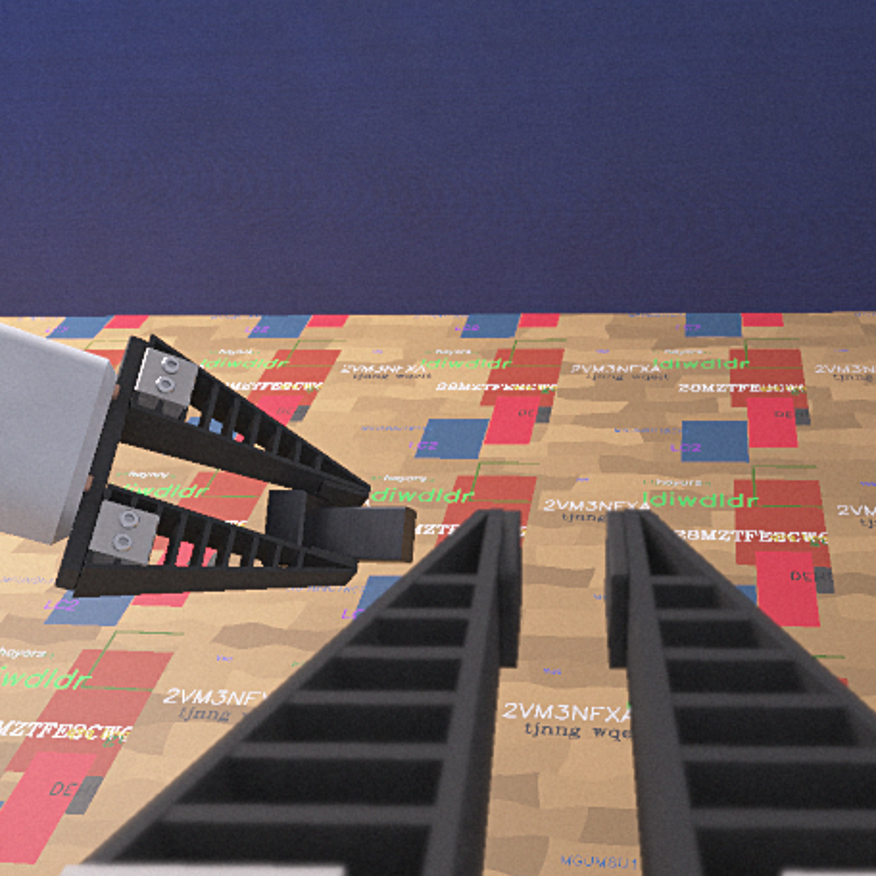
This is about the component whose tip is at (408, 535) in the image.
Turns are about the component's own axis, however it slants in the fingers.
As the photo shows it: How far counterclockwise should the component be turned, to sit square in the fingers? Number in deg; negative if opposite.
-19.1

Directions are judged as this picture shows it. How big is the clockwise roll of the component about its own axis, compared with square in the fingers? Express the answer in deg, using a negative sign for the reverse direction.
-19.1

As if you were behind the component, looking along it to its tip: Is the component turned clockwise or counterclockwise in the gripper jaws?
Clockwise
